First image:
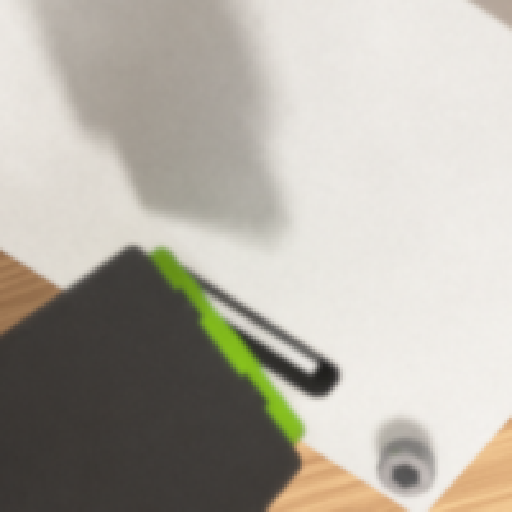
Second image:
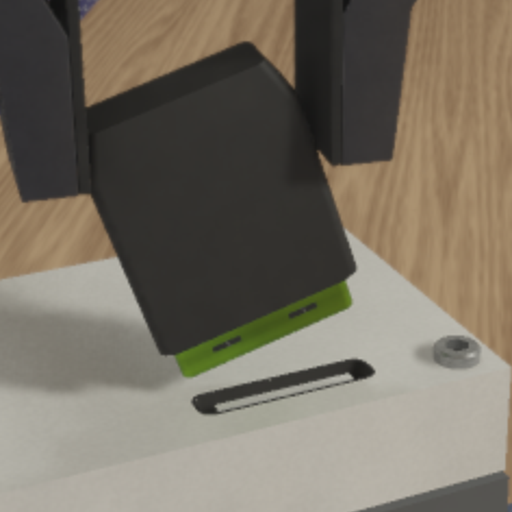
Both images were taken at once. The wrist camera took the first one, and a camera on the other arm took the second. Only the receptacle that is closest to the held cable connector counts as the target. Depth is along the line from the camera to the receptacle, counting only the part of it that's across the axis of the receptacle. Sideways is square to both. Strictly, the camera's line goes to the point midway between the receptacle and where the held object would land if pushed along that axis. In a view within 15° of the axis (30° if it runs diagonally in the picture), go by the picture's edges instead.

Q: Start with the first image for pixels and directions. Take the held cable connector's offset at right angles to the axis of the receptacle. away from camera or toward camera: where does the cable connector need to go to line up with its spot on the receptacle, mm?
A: away from camera, 2.9 mm
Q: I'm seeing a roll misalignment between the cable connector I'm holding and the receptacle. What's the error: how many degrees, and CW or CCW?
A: 8.5° CW
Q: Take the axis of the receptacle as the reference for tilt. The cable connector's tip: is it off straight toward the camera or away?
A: Away, by 4.7°.
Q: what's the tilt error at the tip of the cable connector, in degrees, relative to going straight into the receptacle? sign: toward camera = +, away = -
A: -4.7°
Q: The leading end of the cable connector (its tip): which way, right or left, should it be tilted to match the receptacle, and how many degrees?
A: Left, 17.9°
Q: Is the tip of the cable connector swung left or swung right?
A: It's swung right.
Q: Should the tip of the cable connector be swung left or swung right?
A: It should be swung left.
